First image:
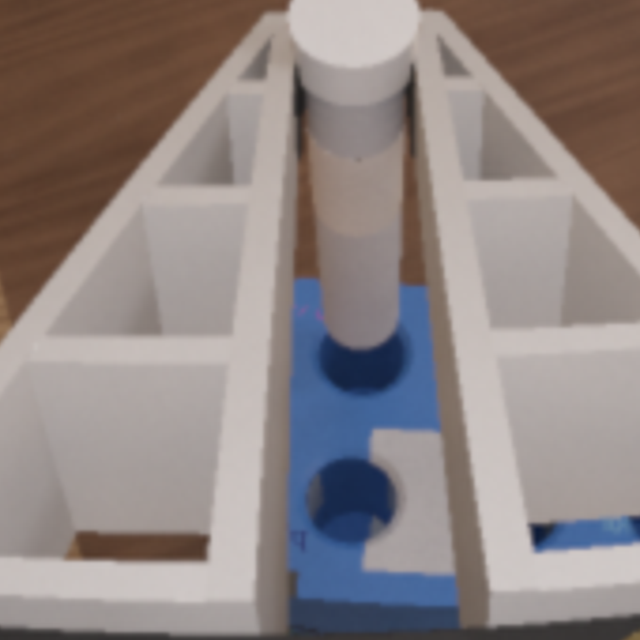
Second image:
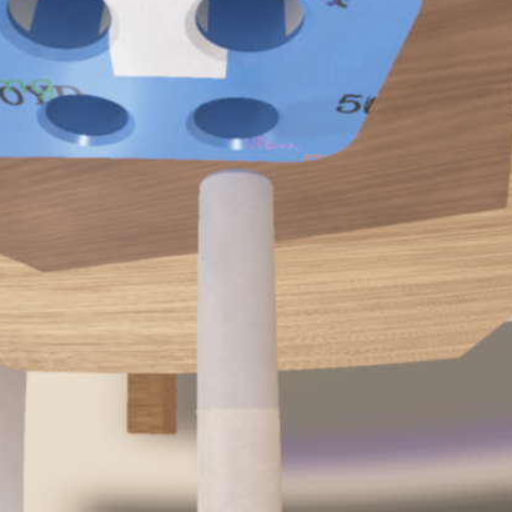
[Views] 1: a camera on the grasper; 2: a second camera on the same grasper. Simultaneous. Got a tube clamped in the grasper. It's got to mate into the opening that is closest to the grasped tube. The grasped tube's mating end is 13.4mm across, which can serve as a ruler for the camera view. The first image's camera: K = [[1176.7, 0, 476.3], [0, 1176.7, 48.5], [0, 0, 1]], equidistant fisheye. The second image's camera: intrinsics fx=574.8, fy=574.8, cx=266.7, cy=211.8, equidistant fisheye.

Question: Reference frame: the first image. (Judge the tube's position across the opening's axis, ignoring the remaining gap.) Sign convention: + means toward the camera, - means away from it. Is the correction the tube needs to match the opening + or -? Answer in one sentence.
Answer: The correction is +.
